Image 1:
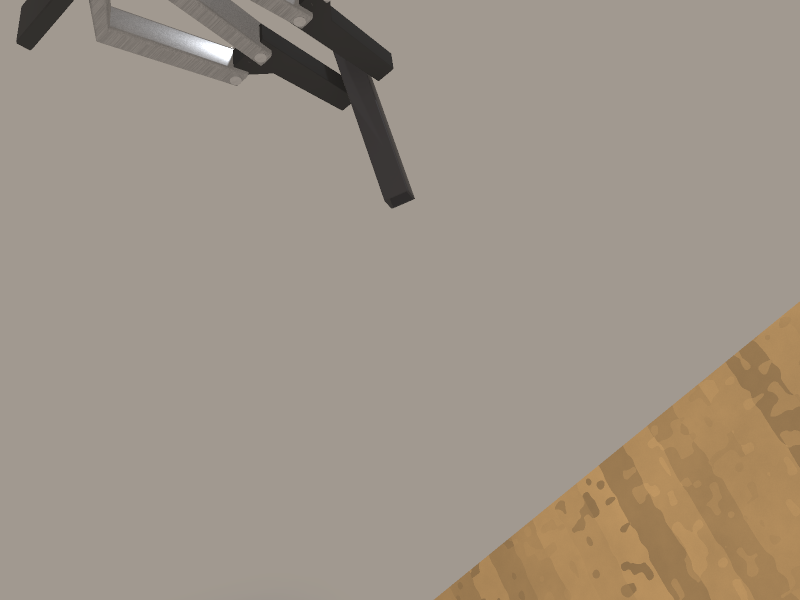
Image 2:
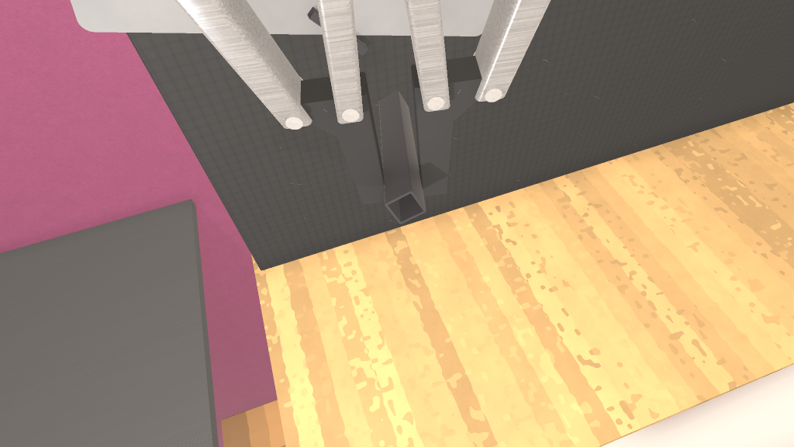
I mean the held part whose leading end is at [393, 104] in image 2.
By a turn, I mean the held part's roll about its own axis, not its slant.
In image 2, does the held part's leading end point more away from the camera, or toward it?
Away
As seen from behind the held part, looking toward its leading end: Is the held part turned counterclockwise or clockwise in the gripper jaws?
Counterclockwise
